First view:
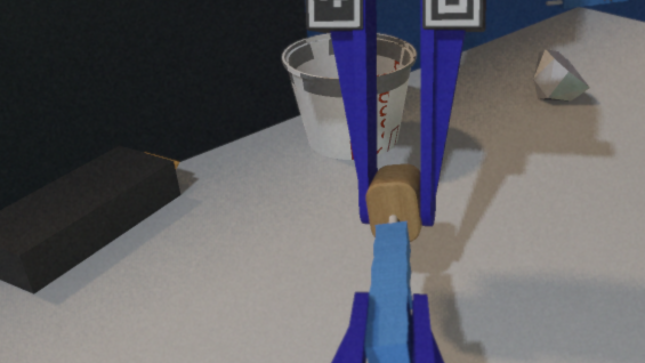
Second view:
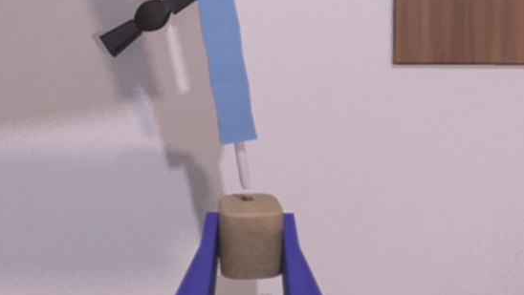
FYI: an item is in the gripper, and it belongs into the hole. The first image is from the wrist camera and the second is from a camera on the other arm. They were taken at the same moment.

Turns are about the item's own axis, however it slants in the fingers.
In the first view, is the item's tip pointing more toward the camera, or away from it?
Away

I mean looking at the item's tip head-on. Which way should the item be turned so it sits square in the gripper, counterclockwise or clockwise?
Counterclockwise
